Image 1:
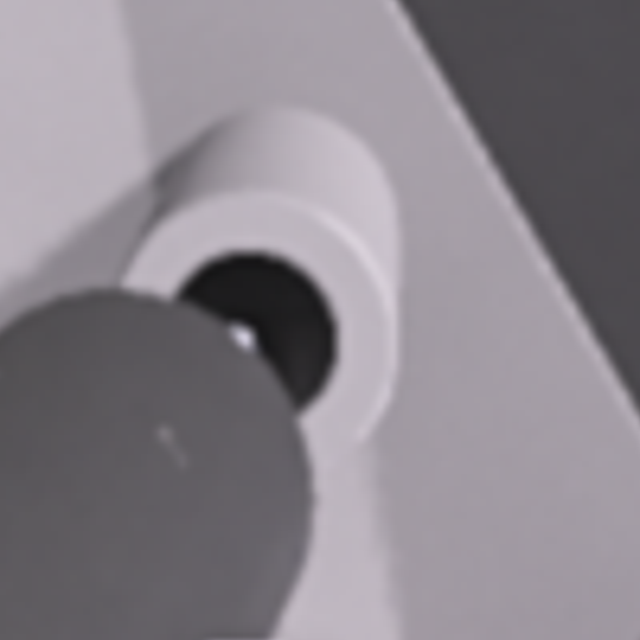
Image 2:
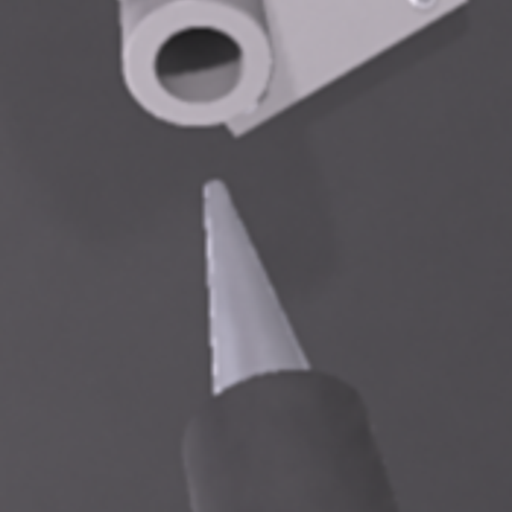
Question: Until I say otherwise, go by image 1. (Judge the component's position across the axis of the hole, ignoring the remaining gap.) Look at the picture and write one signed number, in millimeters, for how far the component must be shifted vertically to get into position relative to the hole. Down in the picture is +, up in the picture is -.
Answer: +3.5 mm
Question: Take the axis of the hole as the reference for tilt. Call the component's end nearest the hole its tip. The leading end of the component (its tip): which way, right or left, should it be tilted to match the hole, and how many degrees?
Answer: Left, 4°
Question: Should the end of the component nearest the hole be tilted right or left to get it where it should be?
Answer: left
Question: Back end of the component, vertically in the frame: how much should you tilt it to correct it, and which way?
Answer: 2°, down
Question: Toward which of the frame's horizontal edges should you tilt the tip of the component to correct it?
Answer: Toward the top edge
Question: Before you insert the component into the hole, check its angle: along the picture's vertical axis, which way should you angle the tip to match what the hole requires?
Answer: Up
